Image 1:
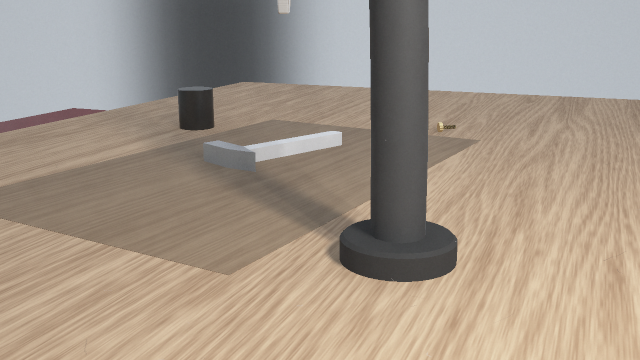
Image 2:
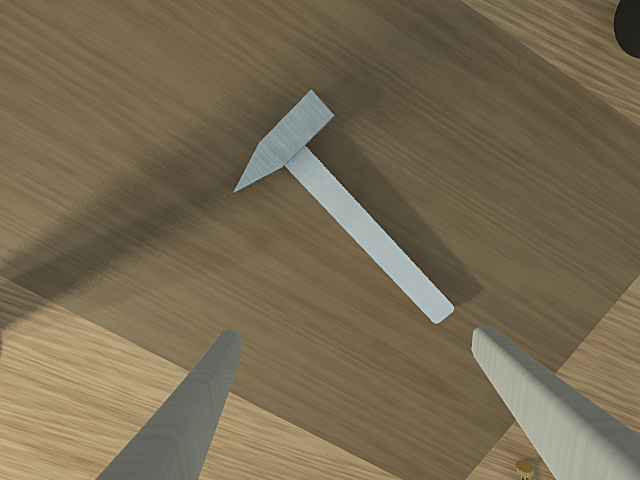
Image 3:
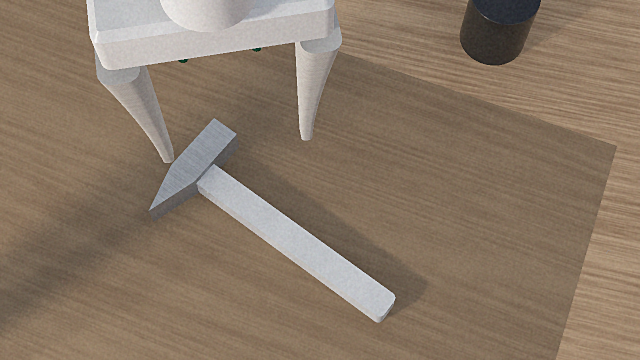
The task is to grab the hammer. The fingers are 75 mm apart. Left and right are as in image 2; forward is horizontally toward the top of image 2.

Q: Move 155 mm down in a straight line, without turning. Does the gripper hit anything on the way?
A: No.
